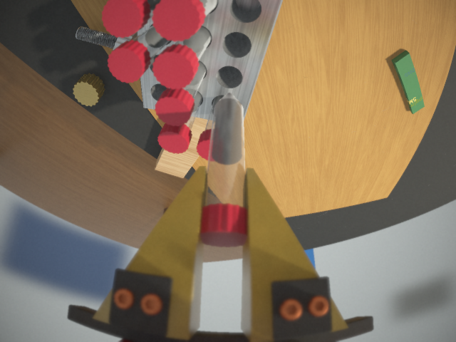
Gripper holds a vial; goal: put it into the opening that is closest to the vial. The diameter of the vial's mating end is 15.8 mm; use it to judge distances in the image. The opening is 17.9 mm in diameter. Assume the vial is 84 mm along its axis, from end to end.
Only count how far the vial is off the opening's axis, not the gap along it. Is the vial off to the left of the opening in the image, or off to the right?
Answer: It's off to the right.
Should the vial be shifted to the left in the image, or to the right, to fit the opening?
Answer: It should be shifted to the left.
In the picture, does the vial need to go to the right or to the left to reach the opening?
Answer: It needs to go to the left.
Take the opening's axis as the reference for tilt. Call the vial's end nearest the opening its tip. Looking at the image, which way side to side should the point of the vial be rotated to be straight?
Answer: Right
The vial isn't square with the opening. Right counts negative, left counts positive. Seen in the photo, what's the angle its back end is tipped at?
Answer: -6°
